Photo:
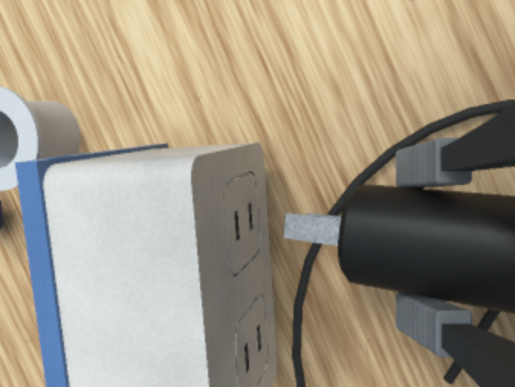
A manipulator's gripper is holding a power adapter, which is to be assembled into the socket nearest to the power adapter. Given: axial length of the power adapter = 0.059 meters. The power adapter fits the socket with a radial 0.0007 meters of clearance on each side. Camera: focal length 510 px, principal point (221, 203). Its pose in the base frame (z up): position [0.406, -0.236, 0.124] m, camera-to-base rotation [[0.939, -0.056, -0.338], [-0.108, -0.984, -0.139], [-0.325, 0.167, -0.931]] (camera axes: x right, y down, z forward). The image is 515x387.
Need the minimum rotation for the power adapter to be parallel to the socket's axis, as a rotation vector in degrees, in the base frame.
[0, 15, 5]
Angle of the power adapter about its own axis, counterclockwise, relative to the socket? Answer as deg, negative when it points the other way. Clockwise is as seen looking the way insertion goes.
-10
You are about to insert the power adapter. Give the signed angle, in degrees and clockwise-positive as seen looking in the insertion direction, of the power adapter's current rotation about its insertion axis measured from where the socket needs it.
+10°
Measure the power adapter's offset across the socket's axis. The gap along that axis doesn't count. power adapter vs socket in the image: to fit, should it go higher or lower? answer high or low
high
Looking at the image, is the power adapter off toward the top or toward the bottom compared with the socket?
It's off toward the bottom of the image.
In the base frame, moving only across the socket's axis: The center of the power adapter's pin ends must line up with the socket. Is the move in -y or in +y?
+y
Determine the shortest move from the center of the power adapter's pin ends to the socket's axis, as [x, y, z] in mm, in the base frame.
[0.0, 1.5, 1.5]
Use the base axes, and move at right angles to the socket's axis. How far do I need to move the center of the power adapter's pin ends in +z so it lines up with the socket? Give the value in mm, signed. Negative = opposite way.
+2
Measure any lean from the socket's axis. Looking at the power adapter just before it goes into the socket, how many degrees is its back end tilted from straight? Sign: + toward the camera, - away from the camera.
+14°
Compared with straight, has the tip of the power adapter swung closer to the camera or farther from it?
farther
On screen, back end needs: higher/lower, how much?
Higher, 7°
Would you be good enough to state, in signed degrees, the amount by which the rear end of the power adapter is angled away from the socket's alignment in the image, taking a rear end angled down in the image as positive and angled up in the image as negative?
+7°
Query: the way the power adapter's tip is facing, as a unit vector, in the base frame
[-0.96, 0.11, -0.26]
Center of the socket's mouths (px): (244, 220)
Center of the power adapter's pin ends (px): (295, 224)
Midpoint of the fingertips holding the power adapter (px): (410, 239)
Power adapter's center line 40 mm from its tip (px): (460, 246)
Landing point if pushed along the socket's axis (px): (246, 225)
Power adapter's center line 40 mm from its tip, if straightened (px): (462, 222)
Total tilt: 16°
